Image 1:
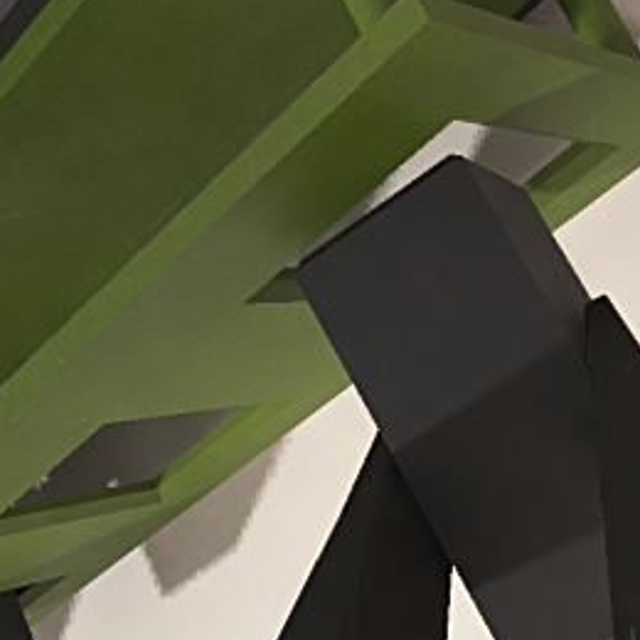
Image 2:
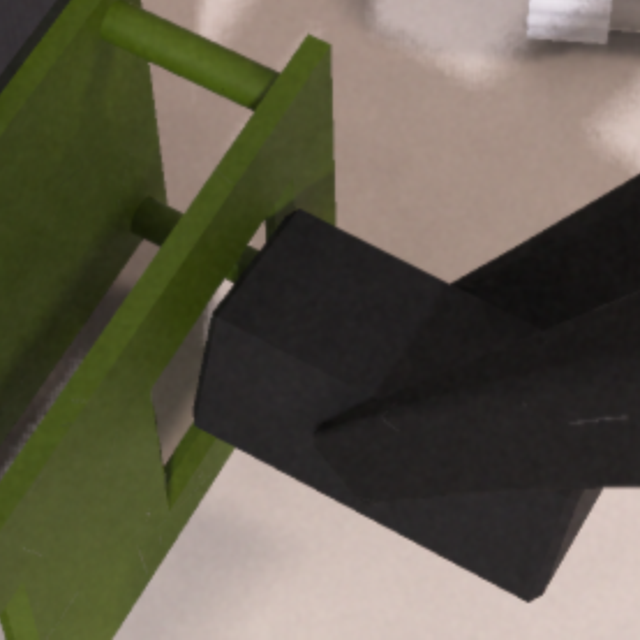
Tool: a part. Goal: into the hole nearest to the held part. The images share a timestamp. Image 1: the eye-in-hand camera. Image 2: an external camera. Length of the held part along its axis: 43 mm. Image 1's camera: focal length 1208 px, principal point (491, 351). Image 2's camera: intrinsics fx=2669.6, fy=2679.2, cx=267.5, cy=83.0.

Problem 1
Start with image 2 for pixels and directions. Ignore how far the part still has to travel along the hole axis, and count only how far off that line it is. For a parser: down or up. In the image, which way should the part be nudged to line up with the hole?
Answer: down
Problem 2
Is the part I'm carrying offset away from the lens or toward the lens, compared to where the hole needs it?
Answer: It's offset toward the lens.
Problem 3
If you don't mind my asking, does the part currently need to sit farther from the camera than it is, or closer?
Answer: farther
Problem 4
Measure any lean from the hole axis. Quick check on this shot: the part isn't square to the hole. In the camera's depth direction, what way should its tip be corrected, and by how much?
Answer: Away from the camera, 3°
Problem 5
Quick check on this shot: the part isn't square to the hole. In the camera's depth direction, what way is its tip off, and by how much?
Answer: Toward the camera, 3°
